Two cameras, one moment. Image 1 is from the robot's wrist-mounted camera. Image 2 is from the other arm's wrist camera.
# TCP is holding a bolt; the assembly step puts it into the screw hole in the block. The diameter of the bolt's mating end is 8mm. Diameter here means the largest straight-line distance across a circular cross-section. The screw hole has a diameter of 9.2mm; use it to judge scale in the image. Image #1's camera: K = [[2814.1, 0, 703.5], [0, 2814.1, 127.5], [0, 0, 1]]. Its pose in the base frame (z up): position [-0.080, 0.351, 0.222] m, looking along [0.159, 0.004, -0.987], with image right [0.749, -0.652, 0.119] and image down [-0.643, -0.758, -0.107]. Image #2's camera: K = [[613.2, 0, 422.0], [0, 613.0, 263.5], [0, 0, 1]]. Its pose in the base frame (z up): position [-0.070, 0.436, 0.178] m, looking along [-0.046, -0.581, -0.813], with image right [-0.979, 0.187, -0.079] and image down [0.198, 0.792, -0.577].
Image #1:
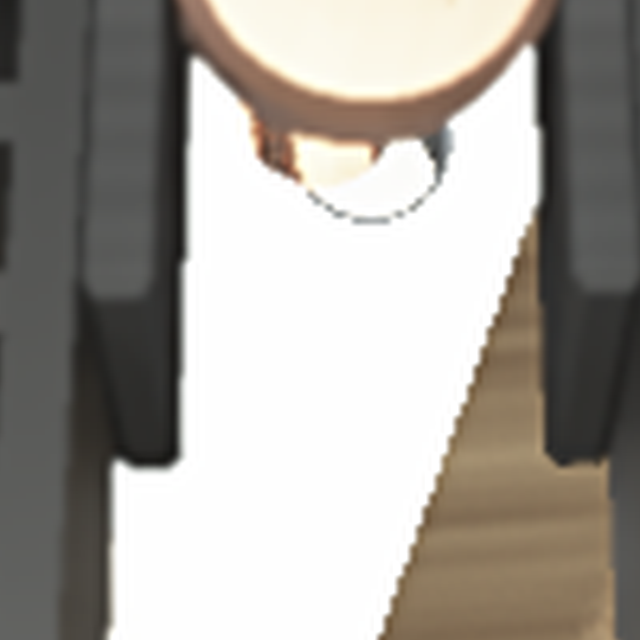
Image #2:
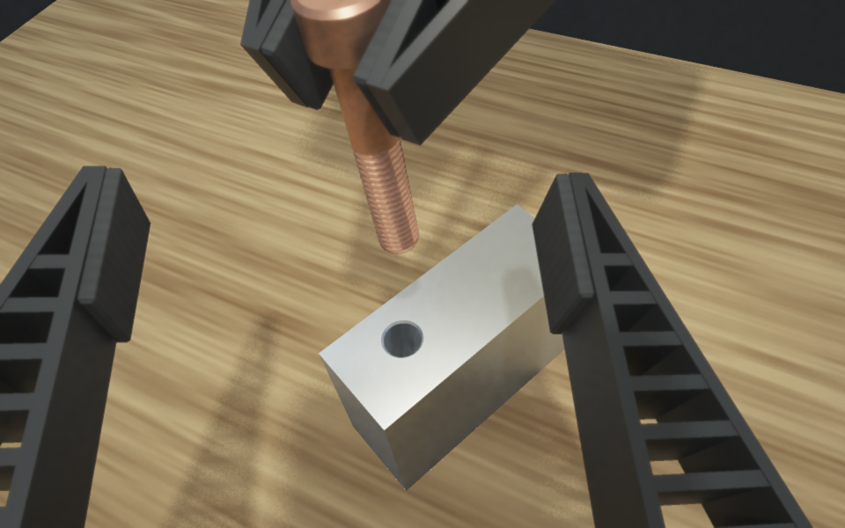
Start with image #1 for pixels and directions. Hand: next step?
Swing the bolt's back end 3° left, pivoting on its tip. Move the bolt 2.6 mm right and 2.3 mm up in the image. Then slide it straight in.
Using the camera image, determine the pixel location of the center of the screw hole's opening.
(370, 141)
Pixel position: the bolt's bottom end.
(316, 107)
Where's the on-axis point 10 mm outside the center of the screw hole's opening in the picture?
(371, 123)
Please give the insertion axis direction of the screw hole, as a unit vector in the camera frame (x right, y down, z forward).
[-0.12, 0.11, 0.99]
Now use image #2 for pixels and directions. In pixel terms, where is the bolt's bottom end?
(399, 238)
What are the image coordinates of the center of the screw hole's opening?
(402, 338)
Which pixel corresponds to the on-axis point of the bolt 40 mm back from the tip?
(354, 55)
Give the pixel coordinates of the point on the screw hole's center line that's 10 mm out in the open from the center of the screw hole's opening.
(397, 317)
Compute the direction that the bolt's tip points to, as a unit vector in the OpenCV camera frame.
[0.12, 0.59, 0.79]
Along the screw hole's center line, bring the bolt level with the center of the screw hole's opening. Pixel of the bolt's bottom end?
(416, 335)
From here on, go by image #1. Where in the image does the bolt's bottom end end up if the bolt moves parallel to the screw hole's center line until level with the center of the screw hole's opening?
(327, 178)
